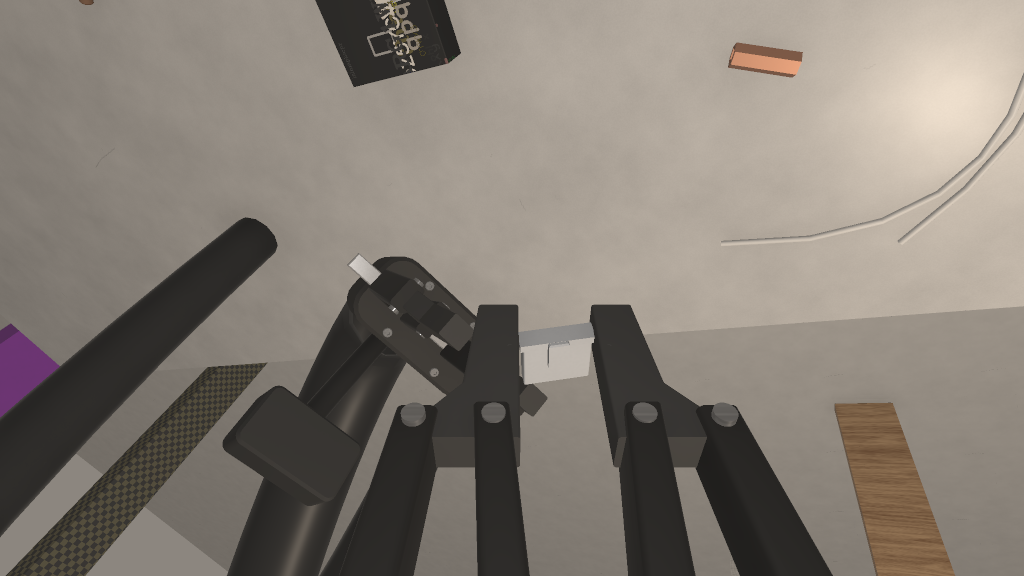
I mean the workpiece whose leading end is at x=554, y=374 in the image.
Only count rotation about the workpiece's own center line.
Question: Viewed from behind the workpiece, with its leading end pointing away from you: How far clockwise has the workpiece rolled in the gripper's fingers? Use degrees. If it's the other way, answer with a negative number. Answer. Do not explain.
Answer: -9
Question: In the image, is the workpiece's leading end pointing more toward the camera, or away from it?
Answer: away
